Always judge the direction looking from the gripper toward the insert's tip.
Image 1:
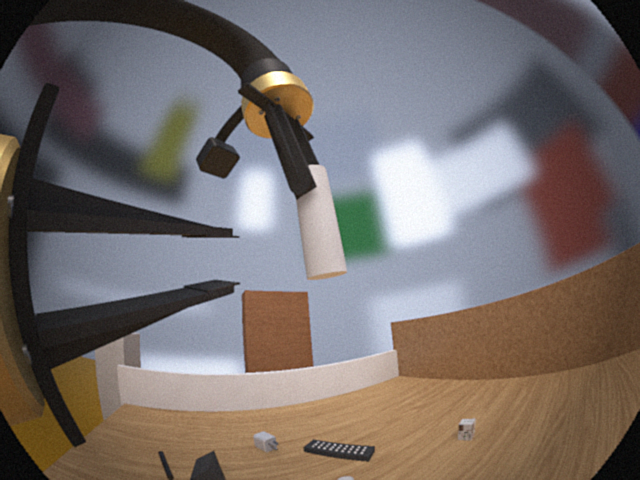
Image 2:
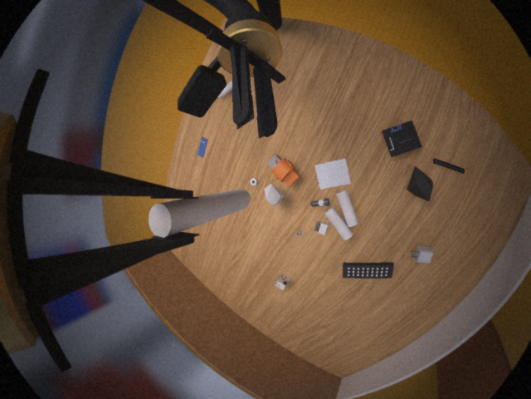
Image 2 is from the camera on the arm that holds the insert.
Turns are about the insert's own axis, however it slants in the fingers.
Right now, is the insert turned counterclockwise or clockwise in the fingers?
Counterclockwise

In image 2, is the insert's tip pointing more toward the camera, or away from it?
Away

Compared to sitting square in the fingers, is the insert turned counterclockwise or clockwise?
Counterclockwise
